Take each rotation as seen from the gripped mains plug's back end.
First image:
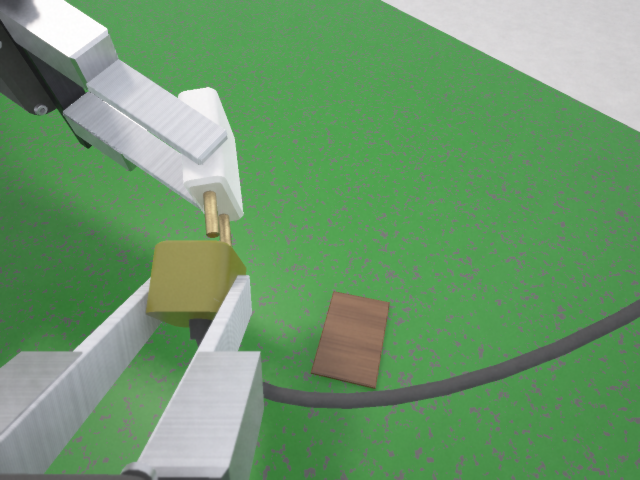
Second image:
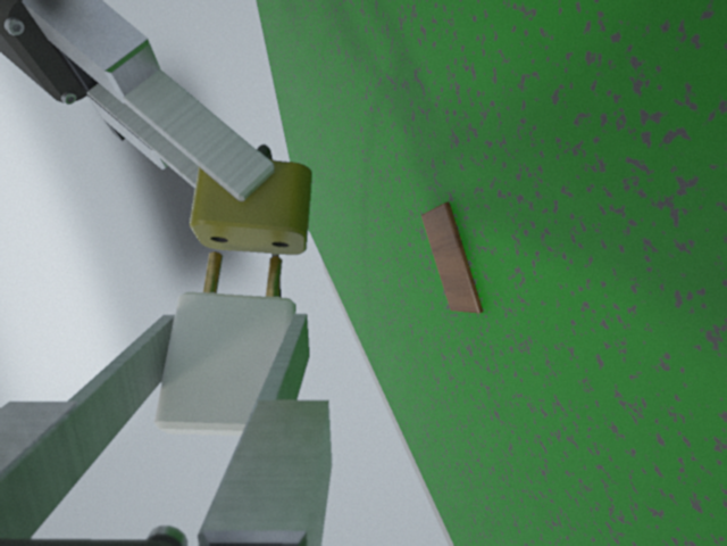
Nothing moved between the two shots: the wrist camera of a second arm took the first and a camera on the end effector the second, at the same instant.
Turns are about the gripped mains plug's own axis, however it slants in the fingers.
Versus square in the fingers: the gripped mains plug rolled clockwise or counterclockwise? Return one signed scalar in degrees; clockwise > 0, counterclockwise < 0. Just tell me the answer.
+10
